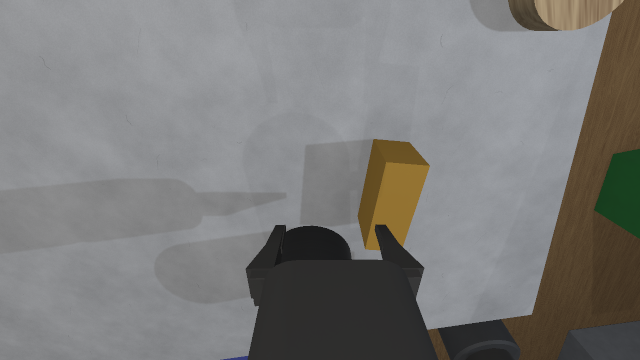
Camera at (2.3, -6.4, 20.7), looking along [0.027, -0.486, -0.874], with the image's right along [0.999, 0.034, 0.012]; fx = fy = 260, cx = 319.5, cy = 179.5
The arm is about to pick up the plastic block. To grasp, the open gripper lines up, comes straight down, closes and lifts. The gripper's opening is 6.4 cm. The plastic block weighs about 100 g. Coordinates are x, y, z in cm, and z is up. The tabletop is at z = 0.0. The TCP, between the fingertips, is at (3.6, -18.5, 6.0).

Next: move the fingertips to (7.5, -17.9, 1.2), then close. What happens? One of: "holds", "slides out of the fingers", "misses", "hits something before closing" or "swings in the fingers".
holds

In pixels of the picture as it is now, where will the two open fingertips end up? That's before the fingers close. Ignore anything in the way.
(335, 188) and (409, 188)

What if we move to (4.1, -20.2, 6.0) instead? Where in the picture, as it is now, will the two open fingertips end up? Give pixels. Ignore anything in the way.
(293, 245) and (378, 245)

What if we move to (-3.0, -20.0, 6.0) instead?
(196, 241) and (283, 241)

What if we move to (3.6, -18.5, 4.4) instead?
(288, 214) and (370, 213)

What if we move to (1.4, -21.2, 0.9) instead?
(268, 214) and (336, 214)
